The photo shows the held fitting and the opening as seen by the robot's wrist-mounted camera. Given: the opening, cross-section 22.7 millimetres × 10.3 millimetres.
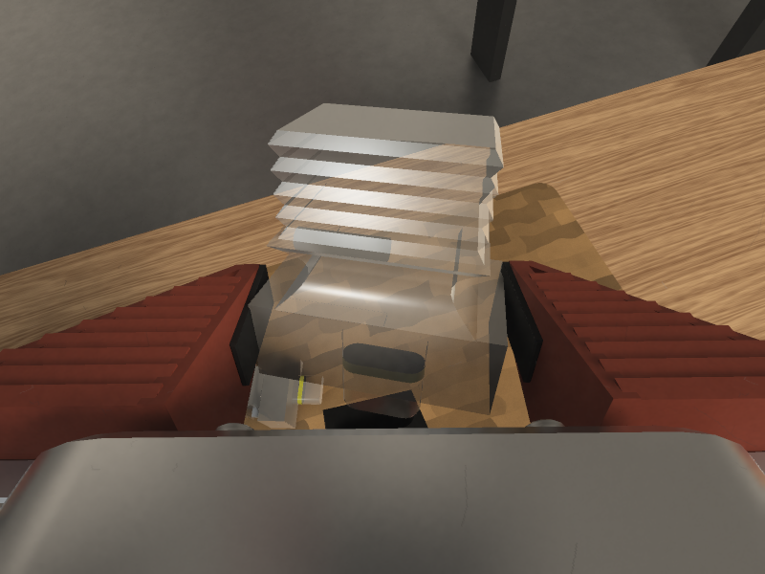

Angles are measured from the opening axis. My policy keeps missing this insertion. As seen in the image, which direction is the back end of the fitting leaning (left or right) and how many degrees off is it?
Right, 3 degrees

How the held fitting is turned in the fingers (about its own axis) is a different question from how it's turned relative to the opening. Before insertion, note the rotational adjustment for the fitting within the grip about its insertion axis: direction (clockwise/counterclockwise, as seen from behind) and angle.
Counterclockwise, 12°

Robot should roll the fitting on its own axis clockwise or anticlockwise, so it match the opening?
anticlockwise

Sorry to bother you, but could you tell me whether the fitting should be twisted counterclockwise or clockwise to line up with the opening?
Counterclockwise

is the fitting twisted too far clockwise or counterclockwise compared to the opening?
clockwise

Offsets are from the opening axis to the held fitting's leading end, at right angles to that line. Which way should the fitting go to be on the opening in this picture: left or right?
left

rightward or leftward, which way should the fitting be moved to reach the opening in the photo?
leftward

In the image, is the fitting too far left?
No

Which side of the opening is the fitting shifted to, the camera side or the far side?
The camera side, 2.8 mm.

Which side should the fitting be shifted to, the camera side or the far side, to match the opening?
The far side, 2.8 mm.

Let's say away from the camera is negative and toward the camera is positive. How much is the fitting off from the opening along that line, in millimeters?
+2.8 mm
